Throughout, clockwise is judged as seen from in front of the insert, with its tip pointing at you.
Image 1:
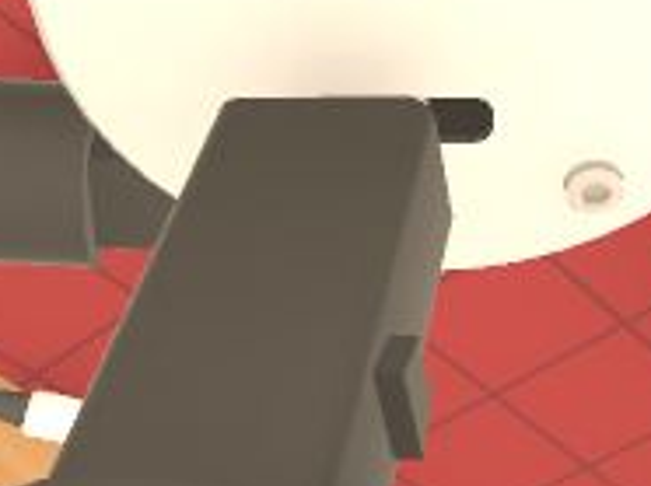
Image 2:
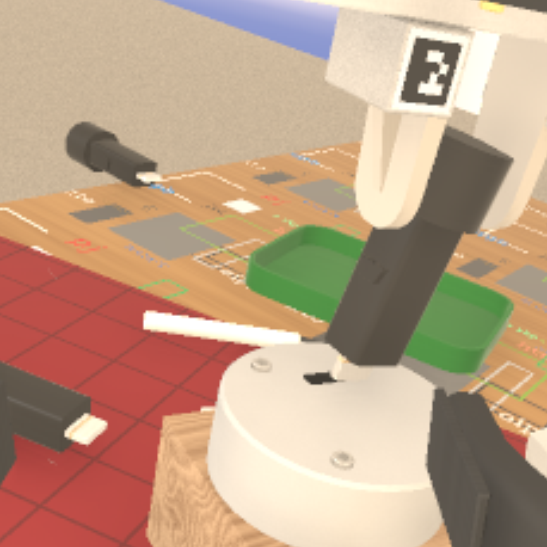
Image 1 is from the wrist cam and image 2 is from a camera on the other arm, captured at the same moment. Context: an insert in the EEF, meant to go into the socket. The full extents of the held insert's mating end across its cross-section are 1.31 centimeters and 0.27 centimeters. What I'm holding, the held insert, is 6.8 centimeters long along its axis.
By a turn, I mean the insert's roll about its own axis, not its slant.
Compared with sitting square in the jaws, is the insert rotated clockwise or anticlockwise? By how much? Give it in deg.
7.3° clockwise
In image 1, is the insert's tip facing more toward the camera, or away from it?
Away
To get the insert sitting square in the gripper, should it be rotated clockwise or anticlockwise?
Anticlockwise
